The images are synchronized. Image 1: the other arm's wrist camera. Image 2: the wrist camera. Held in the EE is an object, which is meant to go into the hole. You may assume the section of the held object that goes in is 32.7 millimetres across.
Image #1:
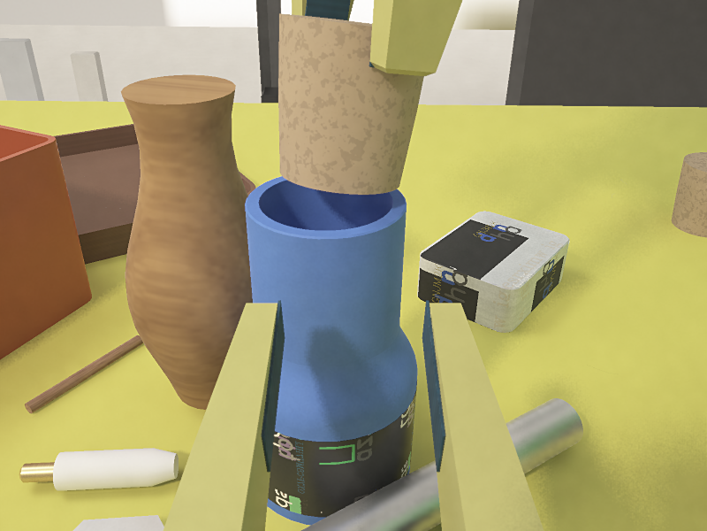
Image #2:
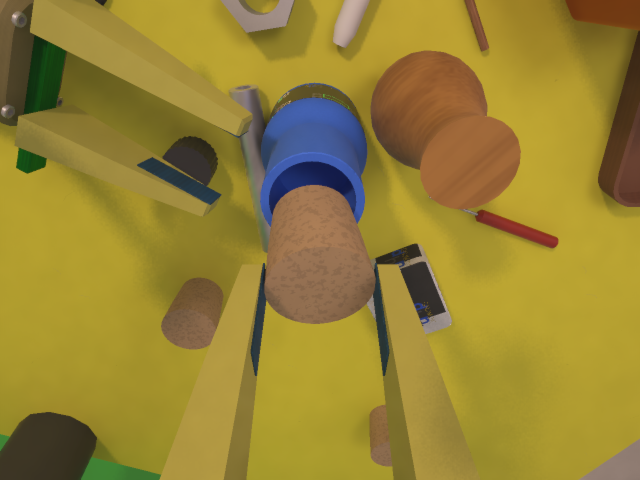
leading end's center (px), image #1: (340, 177)
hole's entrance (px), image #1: (326, 200)
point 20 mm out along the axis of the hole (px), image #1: (325, 121)
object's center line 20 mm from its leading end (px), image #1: (349, 93)
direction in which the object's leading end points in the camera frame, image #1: [-0.11, 0.92, 0.37]
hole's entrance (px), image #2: (312, 202)
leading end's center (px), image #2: (312, 218)
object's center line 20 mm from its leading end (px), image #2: (316, 254)
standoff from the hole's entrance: 5 mm
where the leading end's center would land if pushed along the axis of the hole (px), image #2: (312, 211)
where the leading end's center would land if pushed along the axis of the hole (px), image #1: (340, 197)
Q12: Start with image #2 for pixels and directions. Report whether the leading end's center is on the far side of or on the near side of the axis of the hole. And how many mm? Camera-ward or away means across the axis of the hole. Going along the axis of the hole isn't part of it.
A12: 4 mm to the far side
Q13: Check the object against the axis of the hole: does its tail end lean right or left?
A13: right
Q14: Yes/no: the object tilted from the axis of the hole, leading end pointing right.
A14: no
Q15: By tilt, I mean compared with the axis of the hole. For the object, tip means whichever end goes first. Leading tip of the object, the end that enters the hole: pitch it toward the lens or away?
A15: Away
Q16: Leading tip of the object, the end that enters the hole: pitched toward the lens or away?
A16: Toward the lens
